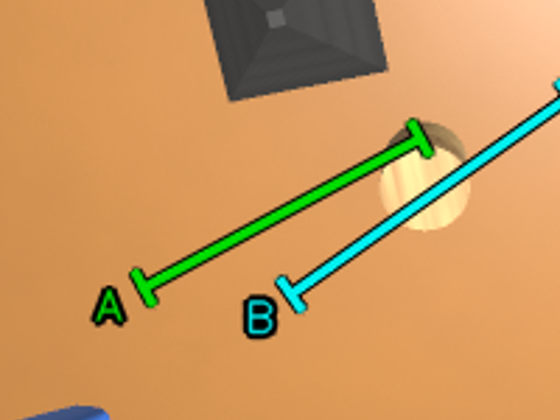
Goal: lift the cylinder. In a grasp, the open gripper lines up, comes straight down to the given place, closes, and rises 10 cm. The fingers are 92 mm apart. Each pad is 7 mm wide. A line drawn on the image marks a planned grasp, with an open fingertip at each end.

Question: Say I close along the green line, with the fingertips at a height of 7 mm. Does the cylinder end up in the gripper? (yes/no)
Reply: no
